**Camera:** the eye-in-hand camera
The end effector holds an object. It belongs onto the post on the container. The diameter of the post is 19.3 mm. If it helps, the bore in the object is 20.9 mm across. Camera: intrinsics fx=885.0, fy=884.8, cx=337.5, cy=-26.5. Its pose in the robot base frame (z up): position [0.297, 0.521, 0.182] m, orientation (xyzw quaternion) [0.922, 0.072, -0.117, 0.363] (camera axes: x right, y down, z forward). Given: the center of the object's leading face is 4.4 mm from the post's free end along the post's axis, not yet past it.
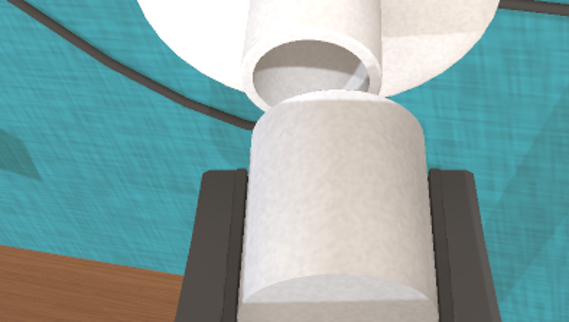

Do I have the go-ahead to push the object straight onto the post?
Not yet. Swing the object's back end 4° to the near side, pivoting on its leading end. Shift the object 4 mm left and 7 mm to the near side. Then slide it straight on.

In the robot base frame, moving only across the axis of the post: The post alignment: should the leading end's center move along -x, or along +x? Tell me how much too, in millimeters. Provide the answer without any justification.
-x, 4 mm

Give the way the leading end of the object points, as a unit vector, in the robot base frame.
[-0.27, 0.03, -0.96]

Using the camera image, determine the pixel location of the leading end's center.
(337, 140)

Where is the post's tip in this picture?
(311, 81)

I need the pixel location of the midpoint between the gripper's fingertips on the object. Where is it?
(337, 179)

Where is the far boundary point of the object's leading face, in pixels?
(334, 186)

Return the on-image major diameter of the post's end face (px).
143 px

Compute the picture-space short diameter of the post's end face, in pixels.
96 px

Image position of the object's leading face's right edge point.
(423, 142)

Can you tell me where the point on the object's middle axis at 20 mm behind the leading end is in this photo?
(337, 280)

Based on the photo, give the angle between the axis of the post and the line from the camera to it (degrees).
48°

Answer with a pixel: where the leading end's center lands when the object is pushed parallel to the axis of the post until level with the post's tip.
(338, 115)

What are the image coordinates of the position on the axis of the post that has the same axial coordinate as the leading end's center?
(309, 106)

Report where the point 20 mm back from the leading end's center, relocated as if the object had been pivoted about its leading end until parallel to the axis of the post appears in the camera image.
(334, 274)
